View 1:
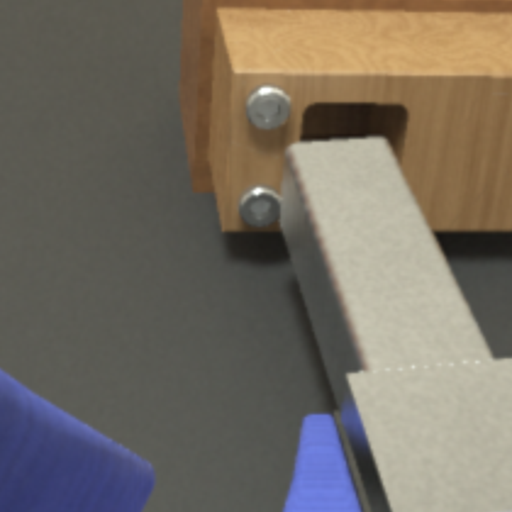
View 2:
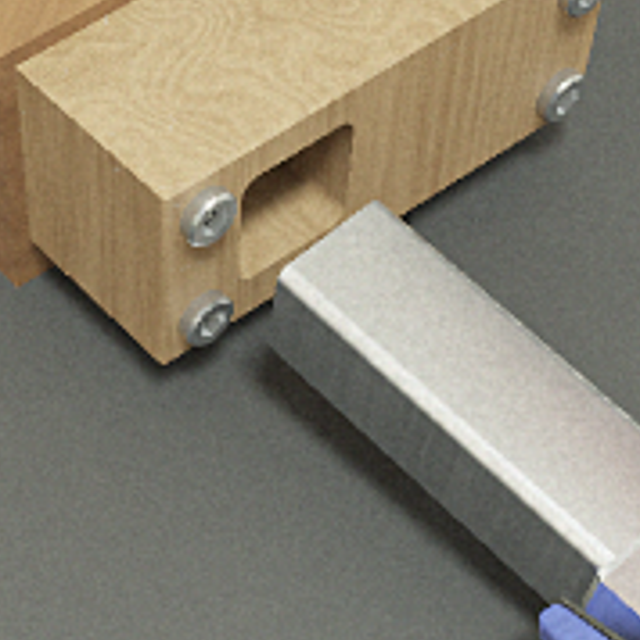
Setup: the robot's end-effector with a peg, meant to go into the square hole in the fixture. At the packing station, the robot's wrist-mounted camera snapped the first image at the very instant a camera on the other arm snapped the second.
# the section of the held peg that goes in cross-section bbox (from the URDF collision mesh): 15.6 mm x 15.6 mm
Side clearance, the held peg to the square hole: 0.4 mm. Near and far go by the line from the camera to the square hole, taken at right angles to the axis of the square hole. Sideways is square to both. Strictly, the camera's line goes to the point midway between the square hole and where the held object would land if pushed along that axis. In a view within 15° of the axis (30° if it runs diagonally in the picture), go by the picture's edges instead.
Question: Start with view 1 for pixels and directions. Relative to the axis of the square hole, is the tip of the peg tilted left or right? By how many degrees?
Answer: 0°
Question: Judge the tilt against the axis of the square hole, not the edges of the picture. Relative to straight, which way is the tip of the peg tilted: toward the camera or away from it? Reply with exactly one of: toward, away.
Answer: toward
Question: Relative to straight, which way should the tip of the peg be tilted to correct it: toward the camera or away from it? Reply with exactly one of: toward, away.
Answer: away
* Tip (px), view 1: (333, 184)
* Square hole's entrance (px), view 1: (351, 151)
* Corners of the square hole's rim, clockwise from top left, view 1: (303, 102), (410, 103), (396, 197), (294, 197)
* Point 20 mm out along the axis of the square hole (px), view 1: (379, 216)
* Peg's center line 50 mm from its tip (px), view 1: (437, 447)
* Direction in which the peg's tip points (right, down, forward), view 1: [-0.15, -0.57, 0.81]
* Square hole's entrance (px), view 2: (295, 202)
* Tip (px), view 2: (322, 274)
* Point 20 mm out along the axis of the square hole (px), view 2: (415, 305)
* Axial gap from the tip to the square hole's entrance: 9.8 mm
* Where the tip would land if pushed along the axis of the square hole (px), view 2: (265, 224)
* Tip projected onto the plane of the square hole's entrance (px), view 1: (322, 153)
